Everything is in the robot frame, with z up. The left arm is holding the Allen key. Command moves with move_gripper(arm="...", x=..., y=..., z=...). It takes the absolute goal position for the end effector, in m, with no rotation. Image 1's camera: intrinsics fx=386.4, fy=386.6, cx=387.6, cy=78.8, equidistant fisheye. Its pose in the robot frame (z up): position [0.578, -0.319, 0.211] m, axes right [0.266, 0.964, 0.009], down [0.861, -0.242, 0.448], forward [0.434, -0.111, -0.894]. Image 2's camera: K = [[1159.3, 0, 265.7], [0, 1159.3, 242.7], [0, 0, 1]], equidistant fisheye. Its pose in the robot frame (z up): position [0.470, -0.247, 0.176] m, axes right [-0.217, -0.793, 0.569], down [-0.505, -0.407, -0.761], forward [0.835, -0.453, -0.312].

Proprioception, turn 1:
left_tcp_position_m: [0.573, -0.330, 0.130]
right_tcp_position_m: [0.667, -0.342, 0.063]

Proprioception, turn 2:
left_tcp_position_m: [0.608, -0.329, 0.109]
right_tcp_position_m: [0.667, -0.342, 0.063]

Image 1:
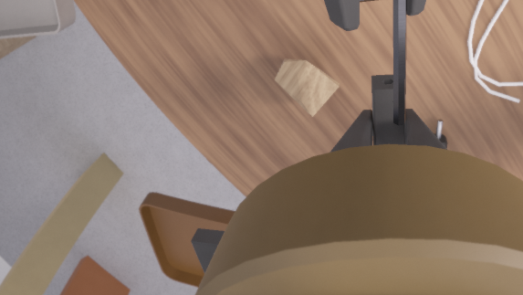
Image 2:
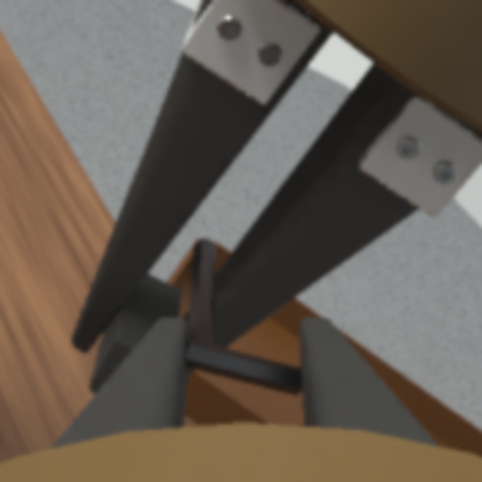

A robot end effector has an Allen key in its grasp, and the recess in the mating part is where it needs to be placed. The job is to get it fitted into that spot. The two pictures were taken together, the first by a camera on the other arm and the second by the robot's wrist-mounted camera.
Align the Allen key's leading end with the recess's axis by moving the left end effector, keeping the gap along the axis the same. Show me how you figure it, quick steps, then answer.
Now at [0.608, -0.329, 0.109]
Move by [-0.002, -0.003, -0.031]
x: 0.608 - 0.002 = 0.606
y: -0.329 - 0.003 = -0.332
z: 0.109 - 0.031 = 0.078
Answer: move_gripper(arm="left", x=0.606, y=-0.332, z=0.078)

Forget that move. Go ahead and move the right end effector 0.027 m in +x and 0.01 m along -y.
move_gripper(arm="right", x=0.694, y=-0.352, z=0.063)
